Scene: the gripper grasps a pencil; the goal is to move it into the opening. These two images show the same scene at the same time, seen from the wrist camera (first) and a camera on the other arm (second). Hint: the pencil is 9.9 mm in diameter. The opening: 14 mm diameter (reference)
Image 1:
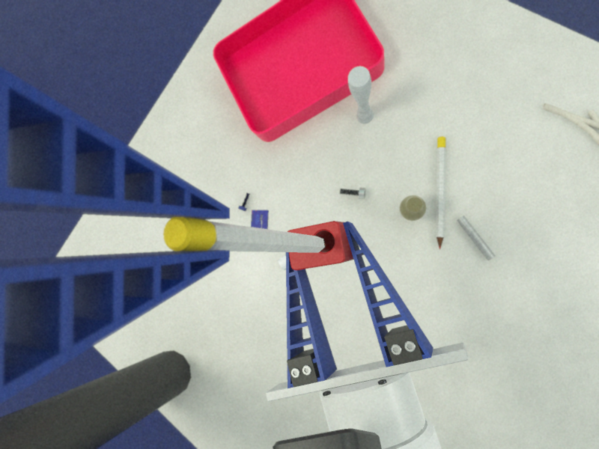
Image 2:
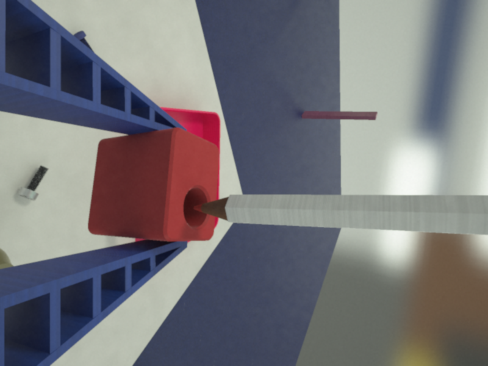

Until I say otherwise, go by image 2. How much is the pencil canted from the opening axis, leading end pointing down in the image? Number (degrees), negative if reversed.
-1
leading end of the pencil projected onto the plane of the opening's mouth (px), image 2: (194, 207)
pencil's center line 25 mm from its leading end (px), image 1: (311, 243)
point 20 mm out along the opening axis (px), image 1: (313, 242)
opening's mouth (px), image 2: (198, 207)
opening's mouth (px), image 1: (323, 241)
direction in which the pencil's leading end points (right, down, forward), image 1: [0.37, 0.07, 0.93]
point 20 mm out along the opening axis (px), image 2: (248, 208)
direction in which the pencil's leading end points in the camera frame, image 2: [-0.90, 0.01, 0.44]
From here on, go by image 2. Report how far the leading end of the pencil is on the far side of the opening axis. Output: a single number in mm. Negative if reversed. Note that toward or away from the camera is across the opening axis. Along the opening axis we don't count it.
-2.2
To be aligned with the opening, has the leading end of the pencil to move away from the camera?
yes
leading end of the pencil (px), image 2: (194, 207)
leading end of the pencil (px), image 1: (324, 244)
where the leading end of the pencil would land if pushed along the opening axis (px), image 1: (324, 244)
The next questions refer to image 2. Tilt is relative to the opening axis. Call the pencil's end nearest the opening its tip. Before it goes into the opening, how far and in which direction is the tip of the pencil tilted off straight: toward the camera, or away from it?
3° toward the camera
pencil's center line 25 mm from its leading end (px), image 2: (262, 209)
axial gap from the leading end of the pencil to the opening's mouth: 0.2 mm
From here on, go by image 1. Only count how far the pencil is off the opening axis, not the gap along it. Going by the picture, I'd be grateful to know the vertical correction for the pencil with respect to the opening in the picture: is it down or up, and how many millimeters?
Up, 2.2 mm
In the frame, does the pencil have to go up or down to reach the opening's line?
It has to go up in the frame.
